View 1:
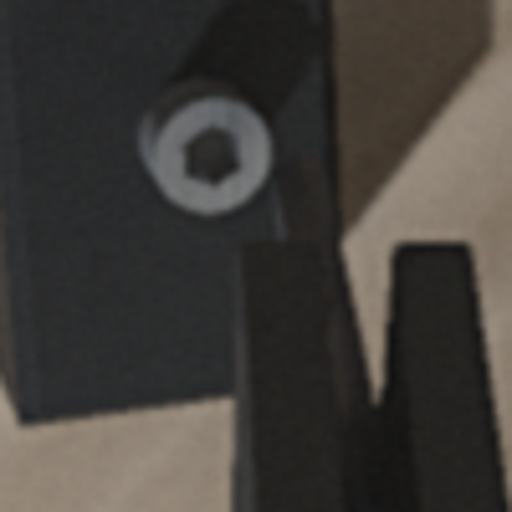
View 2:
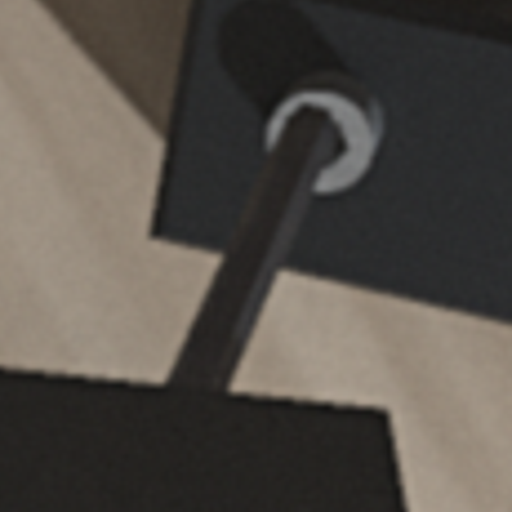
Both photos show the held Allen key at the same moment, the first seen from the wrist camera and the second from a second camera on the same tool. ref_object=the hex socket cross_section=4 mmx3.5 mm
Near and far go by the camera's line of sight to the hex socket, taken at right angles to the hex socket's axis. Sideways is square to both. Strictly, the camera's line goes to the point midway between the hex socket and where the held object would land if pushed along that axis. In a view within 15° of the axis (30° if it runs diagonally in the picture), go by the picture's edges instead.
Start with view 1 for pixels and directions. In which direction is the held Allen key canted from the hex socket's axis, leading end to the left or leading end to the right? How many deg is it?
11.0 degrees right
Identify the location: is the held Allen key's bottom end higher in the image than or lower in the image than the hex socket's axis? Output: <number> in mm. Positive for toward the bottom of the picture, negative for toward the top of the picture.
-0.3
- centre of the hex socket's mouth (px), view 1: [212, 156]
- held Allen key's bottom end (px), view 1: [299, 180]
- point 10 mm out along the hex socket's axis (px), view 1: [252, 210]
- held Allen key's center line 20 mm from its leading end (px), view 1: [322, 302]
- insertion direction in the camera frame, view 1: [-0.19, -0.38, 0.91]
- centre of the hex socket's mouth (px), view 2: [319, 142]
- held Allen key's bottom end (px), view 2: [312, 123]
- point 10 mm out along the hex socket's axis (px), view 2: [293, 196]
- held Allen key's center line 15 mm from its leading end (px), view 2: [256, 250]
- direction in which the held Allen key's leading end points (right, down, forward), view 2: [0.32, -0.59, 0.74]
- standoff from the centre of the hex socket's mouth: 6.3 mm
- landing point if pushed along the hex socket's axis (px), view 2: [329, 90]
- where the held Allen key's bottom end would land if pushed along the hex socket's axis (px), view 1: [272, 147]
